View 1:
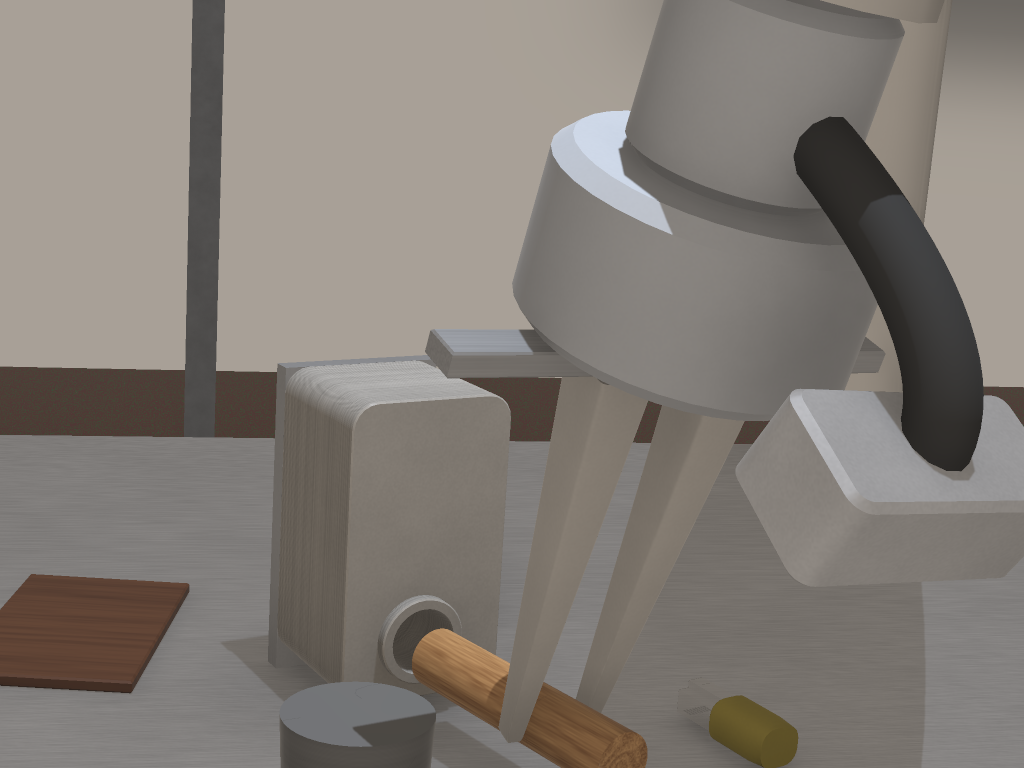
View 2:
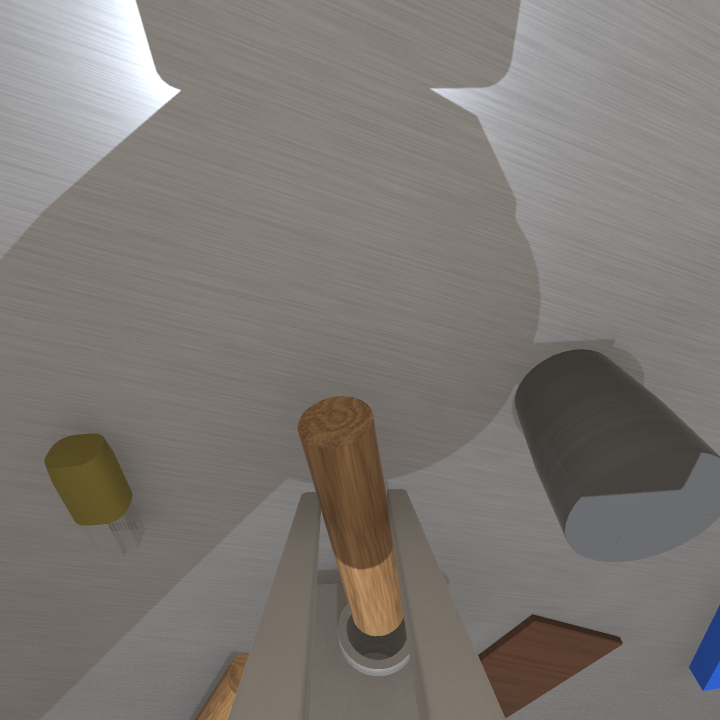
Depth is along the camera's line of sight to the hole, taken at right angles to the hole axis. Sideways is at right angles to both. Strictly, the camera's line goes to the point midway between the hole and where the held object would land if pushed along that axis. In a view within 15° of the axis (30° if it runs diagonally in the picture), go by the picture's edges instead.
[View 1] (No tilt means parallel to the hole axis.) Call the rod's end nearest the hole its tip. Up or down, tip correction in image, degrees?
Up 5°

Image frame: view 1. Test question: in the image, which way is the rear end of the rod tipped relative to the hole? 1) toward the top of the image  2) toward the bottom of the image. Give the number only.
1

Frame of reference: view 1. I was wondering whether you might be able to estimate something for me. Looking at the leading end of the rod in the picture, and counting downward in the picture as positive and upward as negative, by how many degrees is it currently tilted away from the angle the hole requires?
+5°

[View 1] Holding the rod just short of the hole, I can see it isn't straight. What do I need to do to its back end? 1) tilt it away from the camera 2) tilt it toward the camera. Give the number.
2

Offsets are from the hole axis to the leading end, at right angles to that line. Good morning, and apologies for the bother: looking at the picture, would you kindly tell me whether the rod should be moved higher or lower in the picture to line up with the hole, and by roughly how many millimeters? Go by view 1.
Higher, by 1.2 mm

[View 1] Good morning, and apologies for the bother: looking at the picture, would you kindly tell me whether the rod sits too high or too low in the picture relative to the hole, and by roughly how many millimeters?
Too low, by 1.2 mm
